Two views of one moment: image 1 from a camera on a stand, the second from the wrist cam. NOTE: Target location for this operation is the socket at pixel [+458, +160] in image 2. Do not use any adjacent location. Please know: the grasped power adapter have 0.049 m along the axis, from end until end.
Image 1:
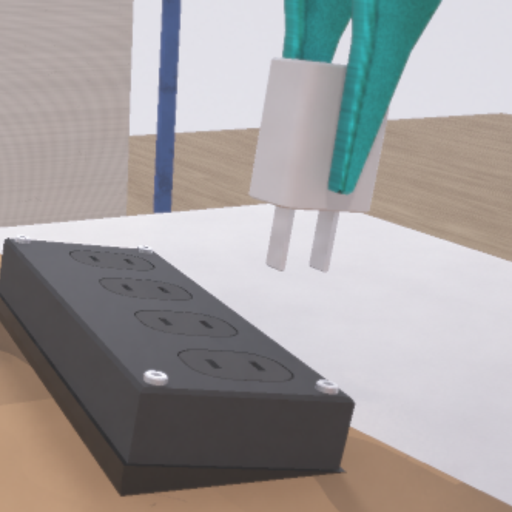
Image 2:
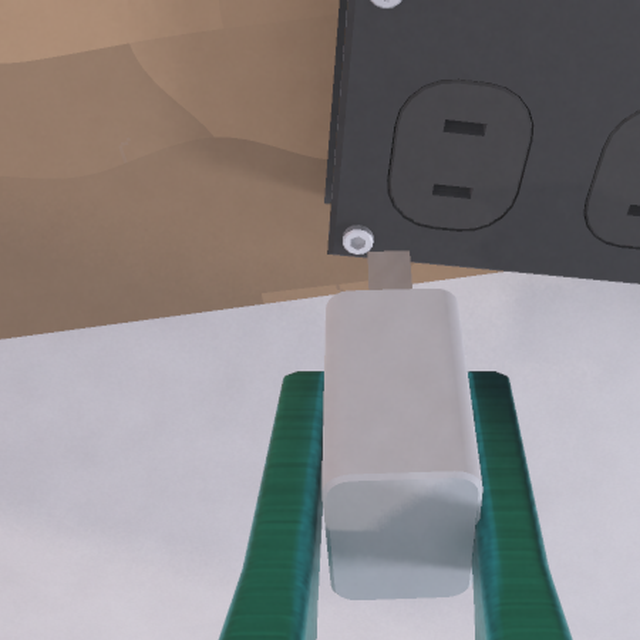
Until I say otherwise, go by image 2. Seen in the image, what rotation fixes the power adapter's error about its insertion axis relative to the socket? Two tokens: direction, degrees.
clockwise 7
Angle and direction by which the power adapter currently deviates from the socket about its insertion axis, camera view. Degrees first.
7° counterclockwise
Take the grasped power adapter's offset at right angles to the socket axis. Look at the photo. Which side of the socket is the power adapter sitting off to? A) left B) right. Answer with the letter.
A
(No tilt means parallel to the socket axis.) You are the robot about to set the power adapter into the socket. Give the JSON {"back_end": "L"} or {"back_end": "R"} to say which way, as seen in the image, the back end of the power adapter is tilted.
{"back_end": "R"}
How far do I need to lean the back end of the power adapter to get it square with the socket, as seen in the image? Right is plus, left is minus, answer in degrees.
-2°
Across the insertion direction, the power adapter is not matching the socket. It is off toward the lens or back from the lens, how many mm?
Back from the lens, 3.0 mm.
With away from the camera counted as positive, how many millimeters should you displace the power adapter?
-3.0 mm
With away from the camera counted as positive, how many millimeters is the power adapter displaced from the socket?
3.0 mm
